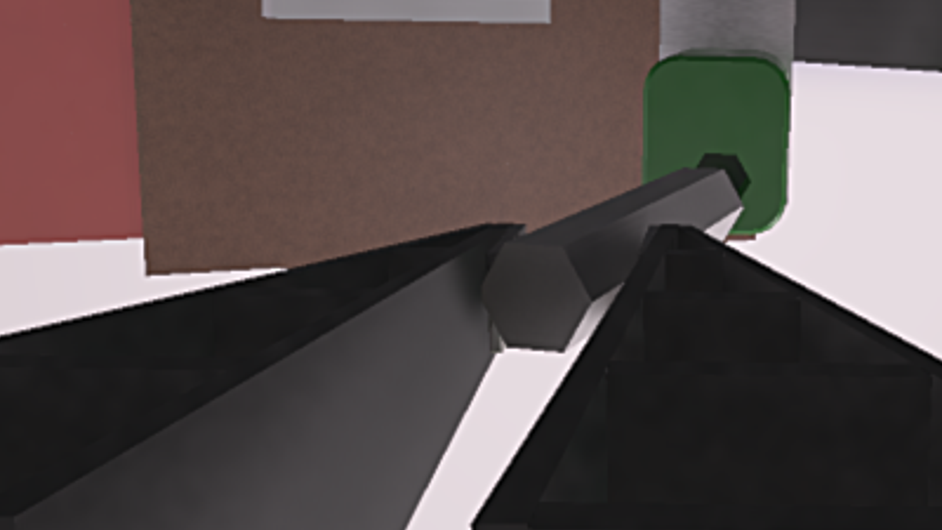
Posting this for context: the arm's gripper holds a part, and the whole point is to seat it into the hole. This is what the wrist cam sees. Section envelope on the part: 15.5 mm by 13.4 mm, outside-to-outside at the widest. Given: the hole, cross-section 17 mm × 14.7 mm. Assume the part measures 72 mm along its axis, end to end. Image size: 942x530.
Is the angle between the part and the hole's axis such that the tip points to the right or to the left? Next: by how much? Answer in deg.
Right, 13°
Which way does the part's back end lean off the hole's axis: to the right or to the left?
Left
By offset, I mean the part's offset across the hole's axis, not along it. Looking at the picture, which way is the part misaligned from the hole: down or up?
Up
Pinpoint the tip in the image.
(703, 204)
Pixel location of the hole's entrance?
(719, 180)
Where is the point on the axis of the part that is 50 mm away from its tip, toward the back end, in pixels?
(601, 260)
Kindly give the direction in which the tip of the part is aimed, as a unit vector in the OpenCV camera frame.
[0.27, -0.14, 0.95]
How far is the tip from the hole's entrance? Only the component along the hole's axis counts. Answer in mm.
Unclear when looking along the axis: probably 86 to 116 mm. A look from the side would help.
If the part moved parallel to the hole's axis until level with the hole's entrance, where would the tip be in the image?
(725, 146)
